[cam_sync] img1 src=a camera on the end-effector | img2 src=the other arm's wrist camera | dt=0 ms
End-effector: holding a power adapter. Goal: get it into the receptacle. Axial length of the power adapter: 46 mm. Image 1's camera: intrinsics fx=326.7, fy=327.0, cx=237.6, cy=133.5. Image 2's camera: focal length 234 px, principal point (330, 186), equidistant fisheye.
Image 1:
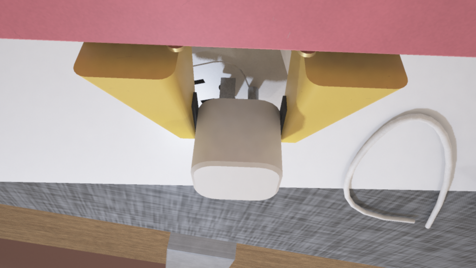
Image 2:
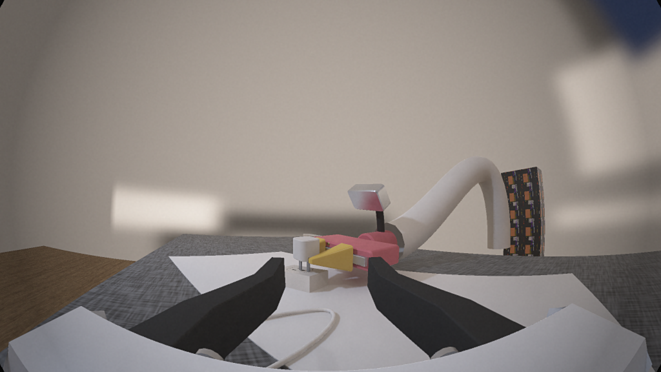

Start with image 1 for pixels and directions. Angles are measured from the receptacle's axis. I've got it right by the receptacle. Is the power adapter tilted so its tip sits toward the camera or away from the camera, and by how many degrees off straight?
Tip toward the camera, 2°
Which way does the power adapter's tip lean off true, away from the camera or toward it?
Toward
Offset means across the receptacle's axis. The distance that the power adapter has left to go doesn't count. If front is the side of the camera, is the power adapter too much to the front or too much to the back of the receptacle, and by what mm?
Too much to the front, 5 mm.
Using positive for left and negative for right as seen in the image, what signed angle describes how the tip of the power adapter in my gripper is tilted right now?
4°
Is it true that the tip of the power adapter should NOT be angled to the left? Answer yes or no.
yes
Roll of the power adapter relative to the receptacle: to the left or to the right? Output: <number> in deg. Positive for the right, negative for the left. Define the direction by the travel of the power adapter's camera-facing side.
21
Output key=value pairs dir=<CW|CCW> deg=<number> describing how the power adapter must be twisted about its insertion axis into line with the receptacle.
dir=CCW deg=21
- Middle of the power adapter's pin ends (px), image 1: (240, 88)
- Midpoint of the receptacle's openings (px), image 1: (212, 90)
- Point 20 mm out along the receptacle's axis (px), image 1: (205, 124)
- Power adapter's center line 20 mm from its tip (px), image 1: (238, 125)
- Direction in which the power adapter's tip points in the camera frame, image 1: [0.03, -0.83, 0.55]
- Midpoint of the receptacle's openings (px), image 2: (299, 269)
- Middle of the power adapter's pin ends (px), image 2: (306, 270)
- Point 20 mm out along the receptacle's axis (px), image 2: (299, 256)
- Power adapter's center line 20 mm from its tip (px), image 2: (306, 256)
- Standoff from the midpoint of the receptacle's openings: 1 mm
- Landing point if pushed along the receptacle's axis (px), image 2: (306, 271)
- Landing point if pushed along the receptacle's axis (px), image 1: (240, 87)
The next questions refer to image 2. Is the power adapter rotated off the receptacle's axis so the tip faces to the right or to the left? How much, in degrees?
0°
